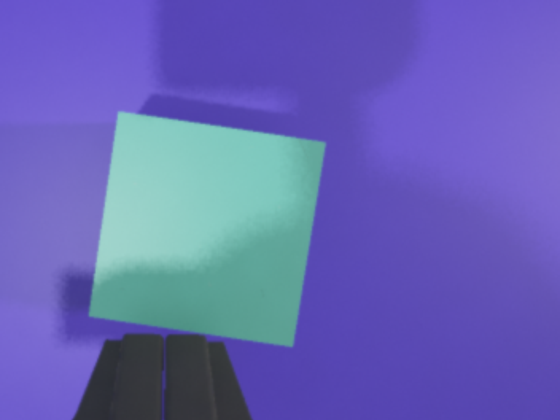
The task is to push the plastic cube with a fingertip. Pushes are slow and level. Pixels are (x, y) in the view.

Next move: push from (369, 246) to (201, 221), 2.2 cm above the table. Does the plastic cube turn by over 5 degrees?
No
